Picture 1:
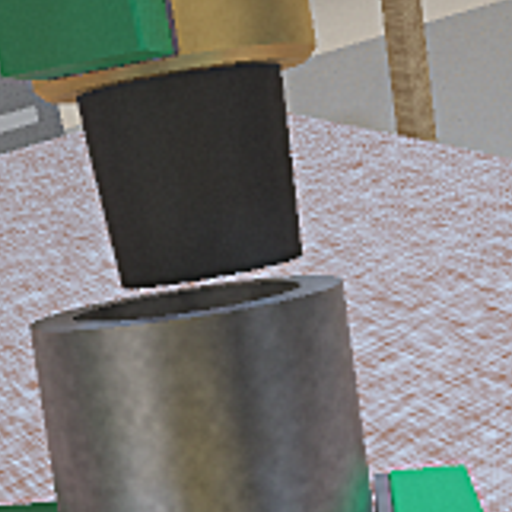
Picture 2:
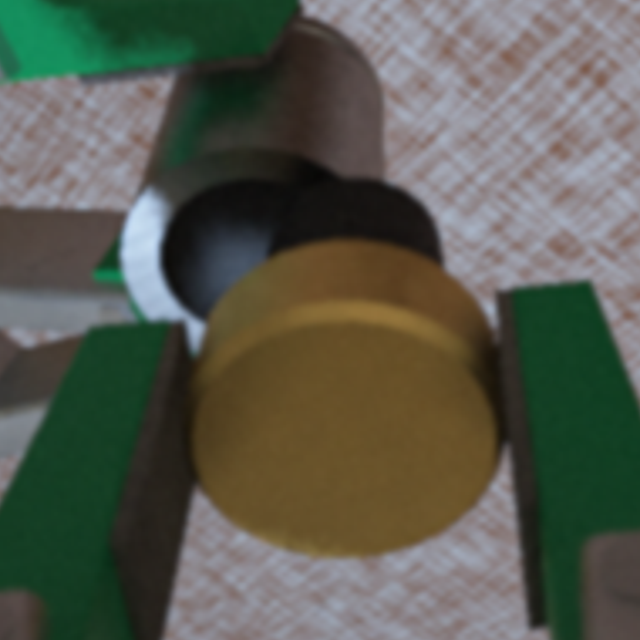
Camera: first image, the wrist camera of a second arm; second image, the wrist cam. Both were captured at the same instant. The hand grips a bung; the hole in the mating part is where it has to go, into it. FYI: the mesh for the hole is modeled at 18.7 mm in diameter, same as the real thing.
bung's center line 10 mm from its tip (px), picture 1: (193, 160)
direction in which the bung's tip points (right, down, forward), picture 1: [0.17, 0.98, 0.08]
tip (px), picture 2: (357, 250)
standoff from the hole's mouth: 1.4 mm
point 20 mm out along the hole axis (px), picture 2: (233, 400)
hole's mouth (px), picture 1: (188, 300)
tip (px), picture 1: (213, 270)
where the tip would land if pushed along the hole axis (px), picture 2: (357, 242)
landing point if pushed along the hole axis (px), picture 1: (215, 286)
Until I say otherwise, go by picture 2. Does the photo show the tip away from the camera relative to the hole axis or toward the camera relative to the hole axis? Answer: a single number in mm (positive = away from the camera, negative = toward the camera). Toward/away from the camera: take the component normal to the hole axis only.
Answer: -2.9
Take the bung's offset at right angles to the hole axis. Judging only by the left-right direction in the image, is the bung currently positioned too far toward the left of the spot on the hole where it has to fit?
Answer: No
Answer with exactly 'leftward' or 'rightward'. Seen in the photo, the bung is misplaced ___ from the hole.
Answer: rightward
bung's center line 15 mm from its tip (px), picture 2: (351, 347)
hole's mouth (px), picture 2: (255, 260)
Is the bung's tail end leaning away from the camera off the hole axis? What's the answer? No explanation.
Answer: no
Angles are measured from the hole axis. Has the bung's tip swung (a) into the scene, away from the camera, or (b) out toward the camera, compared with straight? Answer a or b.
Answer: a
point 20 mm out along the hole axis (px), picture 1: (152, 54)
